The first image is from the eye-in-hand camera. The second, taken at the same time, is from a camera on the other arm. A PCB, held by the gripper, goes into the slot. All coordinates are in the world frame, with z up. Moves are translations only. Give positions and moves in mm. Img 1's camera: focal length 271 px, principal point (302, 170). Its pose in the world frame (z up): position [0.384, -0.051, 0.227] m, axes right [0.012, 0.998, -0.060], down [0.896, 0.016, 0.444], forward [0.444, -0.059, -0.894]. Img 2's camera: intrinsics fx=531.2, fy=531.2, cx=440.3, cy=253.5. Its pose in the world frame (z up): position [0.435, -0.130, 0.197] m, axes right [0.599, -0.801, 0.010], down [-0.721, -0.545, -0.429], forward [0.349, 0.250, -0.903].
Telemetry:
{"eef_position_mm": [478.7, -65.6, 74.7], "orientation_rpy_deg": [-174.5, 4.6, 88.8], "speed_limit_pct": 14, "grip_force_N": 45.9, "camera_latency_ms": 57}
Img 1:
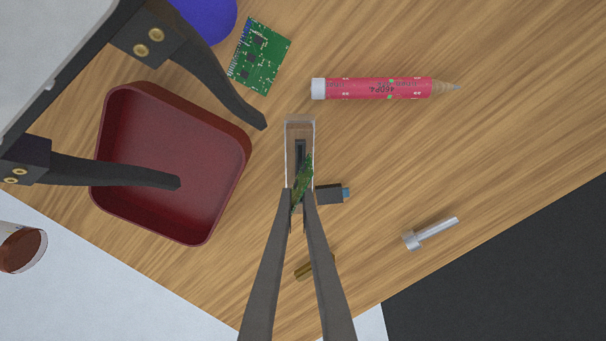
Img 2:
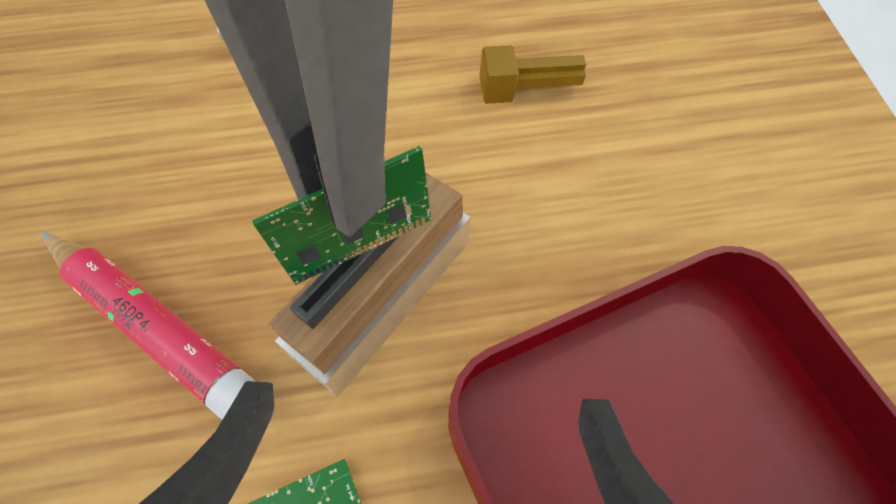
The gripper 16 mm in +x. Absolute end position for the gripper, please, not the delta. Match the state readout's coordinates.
[494.7, -65.6, 74.7]

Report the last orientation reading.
[-174.5, 4.6, 88.8]
